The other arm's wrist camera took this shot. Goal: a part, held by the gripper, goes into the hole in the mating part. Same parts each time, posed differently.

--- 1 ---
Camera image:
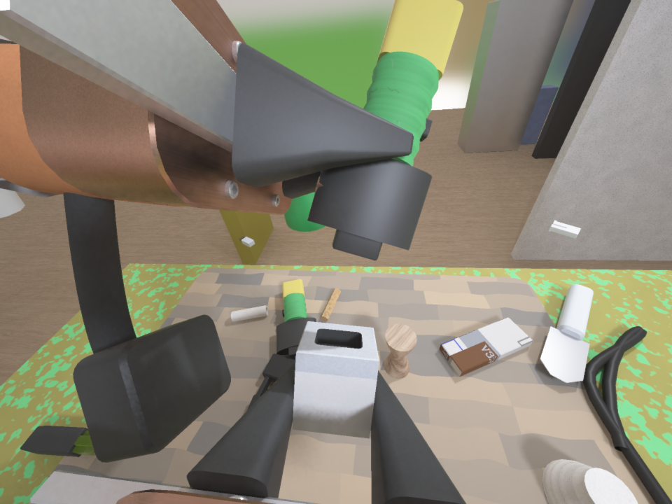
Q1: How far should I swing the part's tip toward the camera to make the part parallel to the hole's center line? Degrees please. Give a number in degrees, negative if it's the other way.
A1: -8
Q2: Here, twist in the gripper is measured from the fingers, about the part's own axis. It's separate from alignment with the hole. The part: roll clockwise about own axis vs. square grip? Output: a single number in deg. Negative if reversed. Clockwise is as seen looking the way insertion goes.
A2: -10
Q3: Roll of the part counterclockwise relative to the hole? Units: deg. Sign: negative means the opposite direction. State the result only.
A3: 5
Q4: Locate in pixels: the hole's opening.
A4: (339, 338)
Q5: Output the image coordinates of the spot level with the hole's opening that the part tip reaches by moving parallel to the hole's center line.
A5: (345, 338)
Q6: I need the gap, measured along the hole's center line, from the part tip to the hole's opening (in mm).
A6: 31

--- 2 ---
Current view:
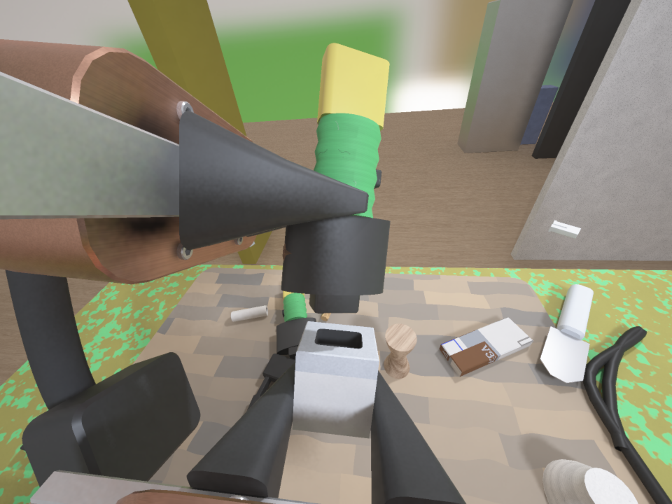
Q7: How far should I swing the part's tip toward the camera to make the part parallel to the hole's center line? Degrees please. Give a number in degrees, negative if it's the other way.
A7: -8
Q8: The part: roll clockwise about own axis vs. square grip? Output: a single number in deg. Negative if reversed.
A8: -20
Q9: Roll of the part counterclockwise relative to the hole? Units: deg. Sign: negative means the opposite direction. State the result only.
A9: 20
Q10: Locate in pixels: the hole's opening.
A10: (339, 338)
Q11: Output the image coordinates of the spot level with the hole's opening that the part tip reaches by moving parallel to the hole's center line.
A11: (330, 343)
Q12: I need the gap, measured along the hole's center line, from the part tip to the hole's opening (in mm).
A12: 13

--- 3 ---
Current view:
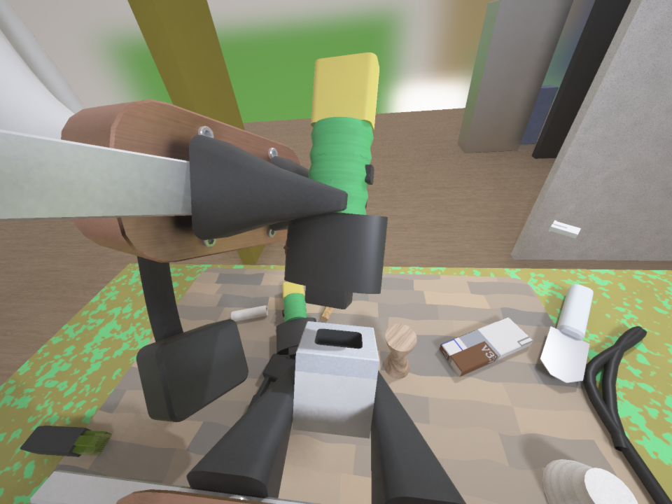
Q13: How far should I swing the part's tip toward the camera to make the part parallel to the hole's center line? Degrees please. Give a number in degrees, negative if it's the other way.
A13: -7
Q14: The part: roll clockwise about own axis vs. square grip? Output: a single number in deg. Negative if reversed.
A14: -8
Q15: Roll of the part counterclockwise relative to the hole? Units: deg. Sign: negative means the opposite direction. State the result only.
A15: -15
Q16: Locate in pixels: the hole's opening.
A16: (339, 338)
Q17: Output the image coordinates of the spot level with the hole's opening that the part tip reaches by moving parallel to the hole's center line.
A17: (326, 336)
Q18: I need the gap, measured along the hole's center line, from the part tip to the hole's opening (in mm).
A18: 13

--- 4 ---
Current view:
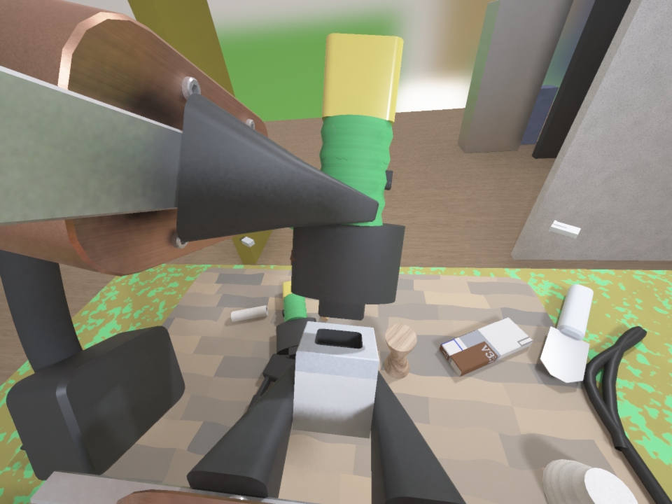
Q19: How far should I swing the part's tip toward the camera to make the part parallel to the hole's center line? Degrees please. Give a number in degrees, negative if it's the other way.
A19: 1
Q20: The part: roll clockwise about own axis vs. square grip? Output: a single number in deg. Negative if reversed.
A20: 0
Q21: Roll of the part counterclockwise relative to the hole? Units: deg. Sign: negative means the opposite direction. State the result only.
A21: 0
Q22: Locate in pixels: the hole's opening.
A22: (339, 338)
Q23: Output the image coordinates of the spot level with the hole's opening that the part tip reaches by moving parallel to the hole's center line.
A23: (338, 341)
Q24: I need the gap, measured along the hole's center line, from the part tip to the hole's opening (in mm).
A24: 11

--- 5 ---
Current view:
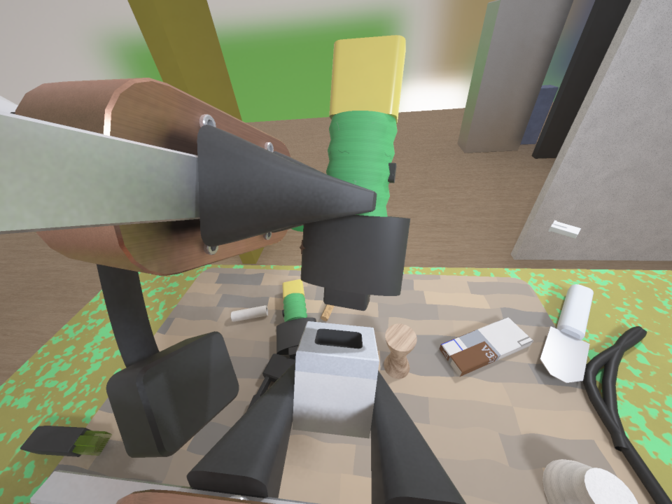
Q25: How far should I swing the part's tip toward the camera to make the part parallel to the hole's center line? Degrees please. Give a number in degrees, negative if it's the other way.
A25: -1
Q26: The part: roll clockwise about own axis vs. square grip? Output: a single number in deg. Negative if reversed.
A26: 0
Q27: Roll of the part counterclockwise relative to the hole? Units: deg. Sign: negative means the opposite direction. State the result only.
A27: -12
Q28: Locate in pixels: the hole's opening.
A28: (339, 338)
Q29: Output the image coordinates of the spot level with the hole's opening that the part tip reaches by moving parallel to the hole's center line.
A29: (343, 337)
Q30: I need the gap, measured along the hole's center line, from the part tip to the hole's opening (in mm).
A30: 13
